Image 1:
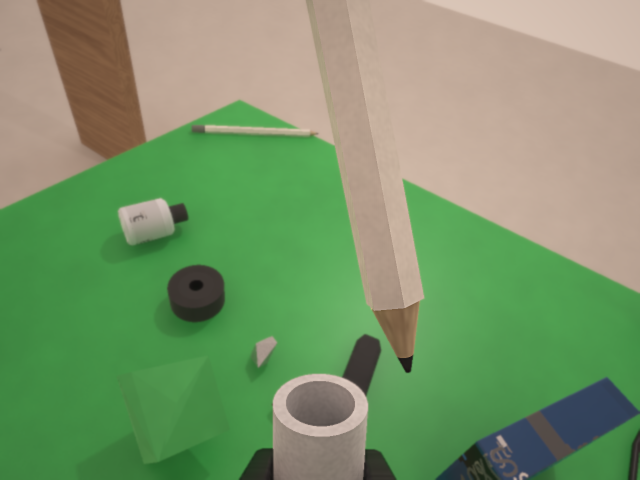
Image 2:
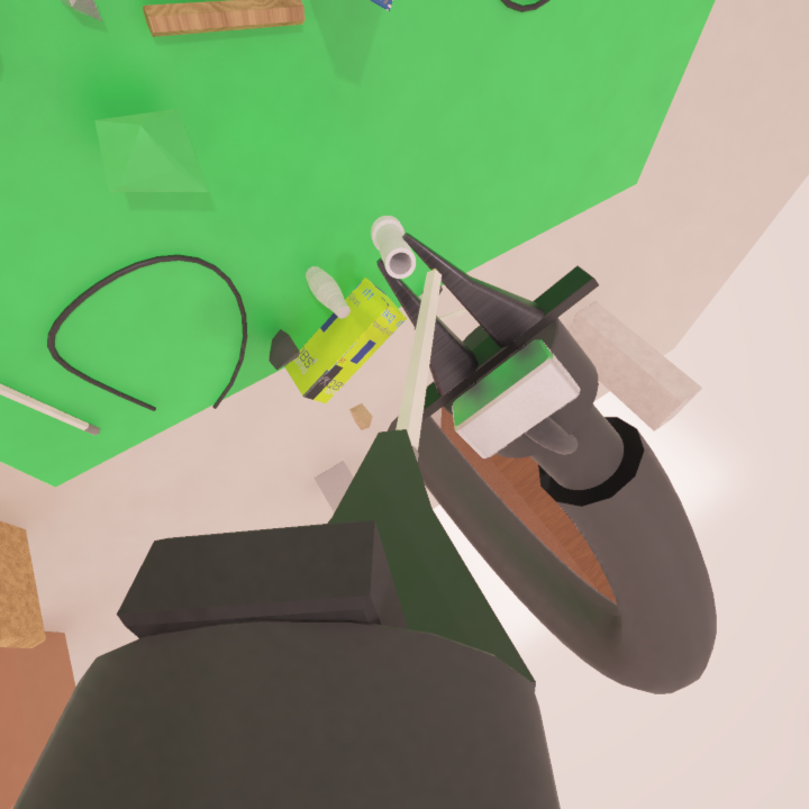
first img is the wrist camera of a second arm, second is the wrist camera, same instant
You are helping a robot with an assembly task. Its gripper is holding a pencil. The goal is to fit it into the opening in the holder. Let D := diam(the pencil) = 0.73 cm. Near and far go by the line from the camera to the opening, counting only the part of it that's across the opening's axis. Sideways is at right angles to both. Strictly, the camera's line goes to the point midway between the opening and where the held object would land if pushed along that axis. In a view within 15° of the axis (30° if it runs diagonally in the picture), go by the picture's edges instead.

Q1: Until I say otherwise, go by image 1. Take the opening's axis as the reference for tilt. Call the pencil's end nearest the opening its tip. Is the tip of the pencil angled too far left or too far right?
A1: Too far right
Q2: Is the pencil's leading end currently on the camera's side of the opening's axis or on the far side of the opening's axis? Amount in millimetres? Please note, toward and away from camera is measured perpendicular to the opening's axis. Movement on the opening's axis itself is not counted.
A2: Camera's side, 7.1 mm
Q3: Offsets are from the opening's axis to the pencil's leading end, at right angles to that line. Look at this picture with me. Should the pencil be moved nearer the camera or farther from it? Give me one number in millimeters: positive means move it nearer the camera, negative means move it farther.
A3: -7.1 mm
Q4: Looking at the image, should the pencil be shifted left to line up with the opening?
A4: Yes
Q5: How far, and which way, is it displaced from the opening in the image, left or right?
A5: 11.8 mm right
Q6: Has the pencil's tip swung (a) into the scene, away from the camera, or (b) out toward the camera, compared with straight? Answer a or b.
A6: b
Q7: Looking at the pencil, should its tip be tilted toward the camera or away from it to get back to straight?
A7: away
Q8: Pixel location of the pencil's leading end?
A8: (408, 371)
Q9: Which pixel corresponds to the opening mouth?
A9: (320, 401)
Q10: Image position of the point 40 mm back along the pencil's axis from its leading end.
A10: (345, 45)
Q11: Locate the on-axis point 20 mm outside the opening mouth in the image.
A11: (324, 280)
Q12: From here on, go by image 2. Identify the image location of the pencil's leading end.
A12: (435, 268)
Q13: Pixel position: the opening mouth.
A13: (400, 263)
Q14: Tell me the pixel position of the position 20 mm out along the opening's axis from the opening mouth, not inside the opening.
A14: (408, 280)
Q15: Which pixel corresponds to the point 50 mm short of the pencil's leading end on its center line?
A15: (425, 325)
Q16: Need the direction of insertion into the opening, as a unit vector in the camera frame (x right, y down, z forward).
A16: [-0.17, -0.61, 0.77]
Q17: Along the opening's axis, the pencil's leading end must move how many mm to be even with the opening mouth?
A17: 11.4 mm
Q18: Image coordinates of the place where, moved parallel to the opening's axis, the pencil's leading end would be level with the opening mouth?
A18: (429, 259)
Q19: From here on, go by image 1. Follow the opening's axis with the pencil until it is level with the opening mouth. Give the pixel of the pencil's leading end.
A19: (400, 445)
